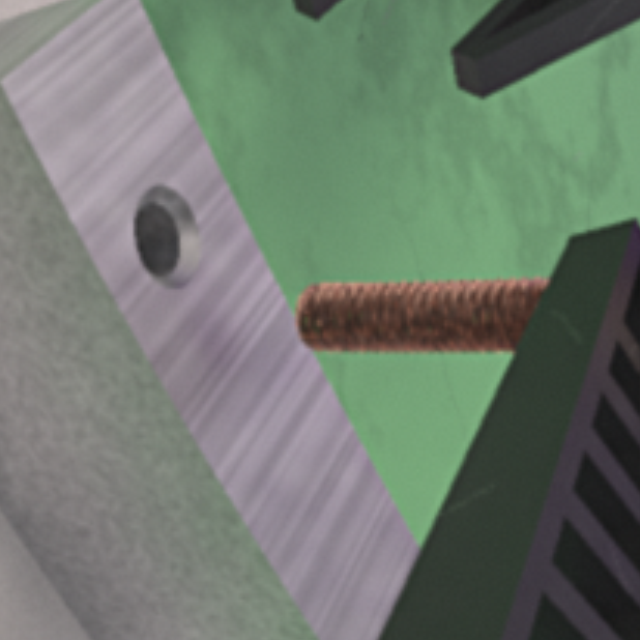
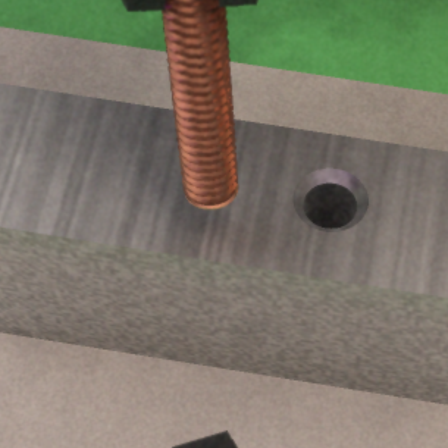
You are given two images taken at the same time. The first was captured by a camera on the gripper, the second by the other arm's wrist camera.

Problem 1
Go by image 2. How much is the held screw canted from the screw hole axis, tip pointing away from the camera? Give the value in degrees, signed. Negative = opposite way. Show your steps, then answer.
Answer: If it were straight, the held screw would be seen about 34° from end-on
It's seen about 43° from end-on
Its tail end leans 43 - 34 = 9° away from the camera, so its tip points toward the camera
Answer: -9
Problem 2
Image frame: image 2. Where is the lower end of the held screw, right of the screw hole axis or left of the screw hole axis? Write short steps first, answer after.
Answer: Tip at (211, 190), screw hole at (330, 199)
Gap along the axis ≈ 7.9 mm
Pushed straight in, it lands at (213, 220)
Its miss has a component of 117.2 px left
Scale that way ≈ 6.67 px/mm
Offset = 117.2 / 6.67 = 17.6 mm
Answer: Left
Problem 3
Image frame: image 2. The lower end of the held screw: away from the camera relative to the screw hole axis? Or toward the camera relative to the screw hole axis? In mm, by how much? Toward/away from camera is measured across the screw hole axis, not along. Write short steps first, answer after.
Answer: Image 2: tip at (211, 190), screw hole at (330, 199)
Image 1: tip at (314, 317), screw hole at (167, 237)
Let g be the gap along the axis, d the offset away from image 2's camera, and s the offset to the right in image 2
s ≈ -17.6 mm
In image 2 it looks -0.3 mm out along the axis: 0.56 g + 0.83 d + 0.07 s = -0.3
In image 1 it looks 14.5 mm out along the axis: 0.78 g - 0.52 d - 0.35 s = 14.5
Solving: g = 7.9 mm, d = -4.2 mm
Answer: Toward, 4.2 mm
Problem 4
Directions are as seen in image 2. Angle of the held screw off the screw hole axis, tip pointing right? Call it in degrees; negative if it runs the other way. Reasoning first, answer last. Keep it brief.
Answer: Tip at (211, 190)
30 mm back along its center line: (195, 20)
If it were straight, that would be at (201, 47)
The difference has a component of 7.9 px left
At about 8.33 px/mm, that's 7.9 / 8.33 = 0.9 mm
Its tail end leans asin(0.9 / 30) = 2° that way, so its tip points right
Answer: 2
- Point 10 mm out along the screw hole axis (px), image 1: (240, 222)
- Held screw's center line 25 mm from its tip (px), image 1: (501, 315)
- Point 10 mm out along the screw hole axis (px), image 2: (334, 160)
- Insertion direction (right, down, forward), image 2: [-0.03, 0.42, 0.91]
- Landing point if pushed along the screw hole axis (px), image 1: (259, 326)
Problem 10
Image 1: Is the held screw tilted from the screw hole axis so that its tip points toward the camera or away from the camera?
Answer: Away
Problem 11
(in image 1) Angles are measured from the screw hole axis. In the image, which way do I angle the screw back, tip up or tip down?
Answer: Tip down
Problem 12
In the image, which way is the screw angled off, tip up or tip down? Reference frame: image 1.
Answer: Tip up
